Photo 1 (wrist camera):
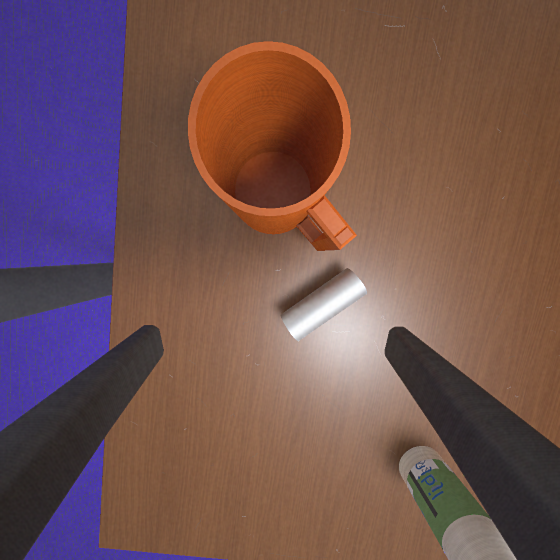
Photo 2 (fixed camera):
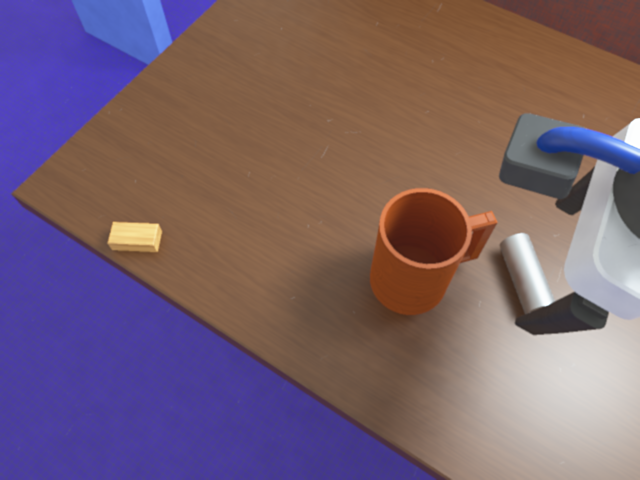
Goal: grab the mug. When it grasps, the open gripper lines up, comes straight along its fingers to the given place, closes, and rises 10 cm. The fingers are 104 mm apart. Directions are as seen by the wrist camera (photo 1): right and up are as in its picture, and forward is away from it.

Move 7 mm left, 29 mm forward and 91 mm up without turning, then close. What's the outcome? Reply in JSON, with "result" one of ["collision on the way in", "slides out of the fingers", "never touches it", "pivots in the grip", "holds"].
{"result": "holds"}

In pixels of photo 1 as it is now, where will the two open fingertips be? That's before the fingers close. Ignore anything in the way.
(176, 172) and (351, 175)

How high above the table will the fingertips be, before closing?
73 mm

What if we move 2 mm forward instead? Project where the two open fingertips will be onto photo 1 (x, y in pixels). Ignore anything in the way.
(164, 338) and (384, 339)

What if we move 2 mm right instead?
(165, 340) and (390, 341)

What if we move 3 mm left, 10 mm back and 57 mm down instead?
(141, 484) and (390, 483)

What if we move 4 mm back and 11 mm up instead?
(156, 318) and (390, 320)

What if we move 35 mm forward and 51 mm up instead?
(191, 241) and (359, 244)

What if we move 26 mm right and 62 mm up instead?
(218, 204) and (442, 208)

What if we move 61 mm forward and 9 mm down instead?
(205, 330) and (347, 331)
